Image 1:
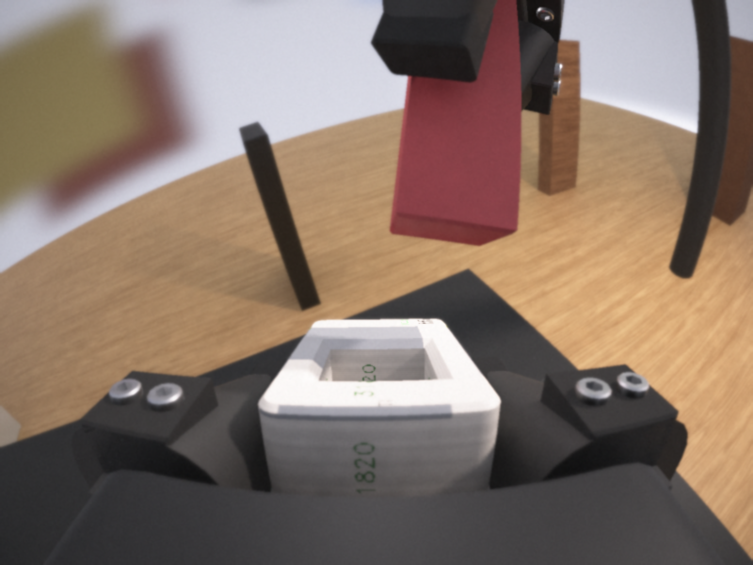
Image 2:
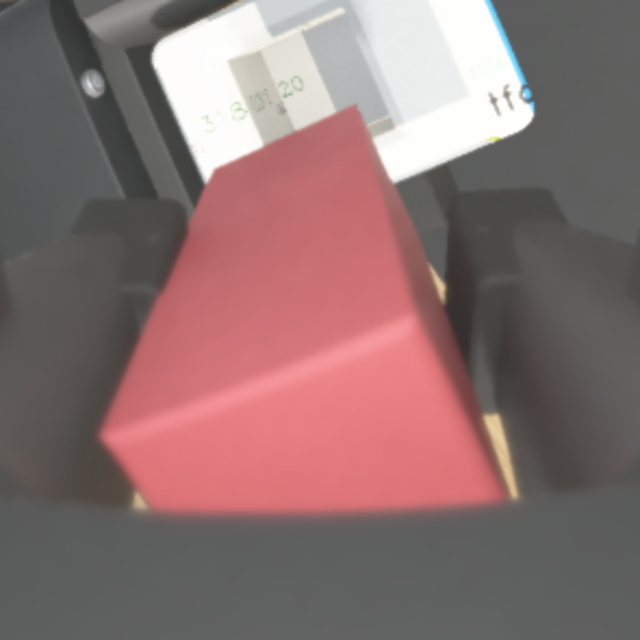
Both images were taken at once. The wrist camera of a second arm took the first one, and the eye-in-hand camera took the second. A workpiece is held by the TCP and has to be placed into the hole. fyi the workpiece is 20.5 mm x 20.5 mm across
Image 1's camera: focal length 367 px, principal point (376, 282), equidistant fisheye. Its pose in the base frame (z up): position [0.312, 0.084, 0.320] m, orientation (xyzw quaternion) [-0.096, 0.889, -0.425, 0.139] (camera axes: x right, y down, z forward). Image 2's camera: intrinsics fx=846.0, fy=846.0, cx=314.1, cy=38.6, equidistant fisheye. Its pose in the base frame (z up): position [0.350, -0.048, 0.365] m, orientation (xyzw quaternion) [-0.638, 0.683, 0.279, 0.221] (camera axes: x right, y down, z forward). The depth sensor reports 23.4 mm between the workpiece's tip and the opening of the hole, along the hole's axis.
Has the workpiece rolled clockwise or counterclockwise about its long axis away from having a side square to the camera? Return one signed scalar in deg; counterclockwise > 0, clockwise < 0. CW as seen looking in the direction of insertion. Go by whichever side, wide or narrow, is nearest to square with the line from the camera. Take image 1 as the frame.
+11

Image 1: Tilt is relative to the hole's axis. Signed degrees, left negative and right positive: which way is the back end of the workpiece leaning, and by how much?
+7°

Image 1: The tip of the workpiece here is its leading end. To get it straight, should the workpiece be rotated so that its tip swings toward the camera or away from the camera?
Away from the camera

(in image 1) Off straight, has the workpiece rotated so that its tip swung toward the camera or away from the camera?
Toward the camera

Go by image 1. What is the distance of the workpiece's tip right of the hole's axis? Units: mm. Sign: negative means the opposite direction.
+13

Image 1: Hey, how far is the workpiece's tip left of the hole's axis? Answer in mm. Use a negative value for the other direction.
-13

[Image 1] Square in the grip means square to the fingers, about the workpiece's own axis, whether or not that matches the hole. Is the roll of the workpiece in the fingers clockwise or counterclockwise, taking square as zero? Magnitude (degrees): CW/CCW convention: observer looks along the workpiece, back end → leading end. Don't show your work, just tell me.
counterclockwise, 24 degrees
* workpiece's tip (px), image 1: (445, 233)
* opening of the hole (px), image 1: (377, 356)
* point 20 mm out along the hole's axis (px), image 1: (376, 252)
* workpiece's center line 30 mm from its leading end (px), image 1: (457, 94)
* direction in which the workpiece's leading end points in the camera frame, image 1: [-0.12, 0.99, -0.01]
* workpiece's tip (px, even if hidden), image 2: (317, 203)
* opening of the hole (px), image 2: (307, 95)
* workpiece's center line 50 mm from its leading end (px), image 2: (322, 398)
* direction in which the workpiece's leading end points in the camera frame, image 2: [0.00, -0.11, 0.99]
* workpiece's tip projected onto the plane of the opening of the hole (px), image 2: (343, 168)
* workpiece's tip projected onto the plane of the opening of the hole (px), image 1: (443, 354)
